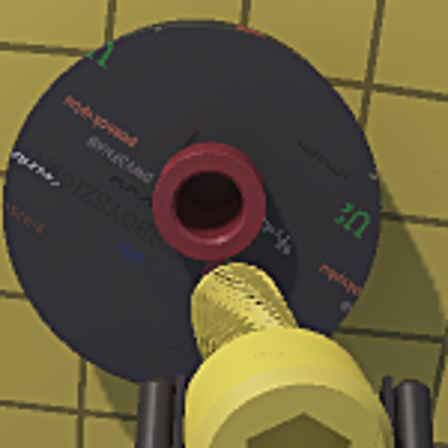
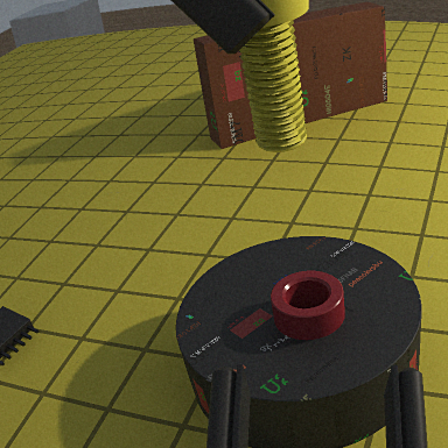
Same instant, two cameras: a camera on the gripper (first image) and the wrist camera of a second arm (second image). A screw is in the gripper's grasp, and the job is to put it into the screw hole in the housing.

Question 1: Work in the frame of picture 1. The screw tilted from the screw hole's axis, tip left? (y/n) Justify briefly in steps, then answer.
Tip at (235, 305)
30 mm back along its center line: (262, 378)
If it were straight, that would be at (236, 380)
The difference has a component of 25.9 px right
At about 7.07 px/mm, that's 25.9 / 7.07 = 3.7 mm
Its rear end leans asin(3.7 / 30) = 7° that way, so its tip points left
Answer: Yes
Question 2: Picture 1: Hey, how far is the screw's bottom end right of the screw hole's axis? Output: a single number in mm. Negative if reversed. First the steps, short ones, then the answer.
Tip at (235, 305), screw hole at (209, 207)
Gap along the axis ≈ 65.7 mm
Pushed straight in, it lands at (234, 210)
Its miss has a component of 24.9 px right
Scale that way ≈ 4.17 px/mm
Offset = 24.9 / 4.17 = 6.0 mm
Answer: +6.0
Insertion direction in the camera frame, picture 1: [-0.07, -0.34, 0.94]
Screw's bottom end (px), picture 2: (281, 139)
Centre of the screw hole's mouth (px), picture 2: (306, 292)
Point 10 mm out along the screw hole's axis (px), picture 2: (304, 271)
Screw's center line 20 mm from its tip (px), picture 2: (273, 81)
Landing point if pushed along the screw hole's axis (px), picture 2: (301, 302)
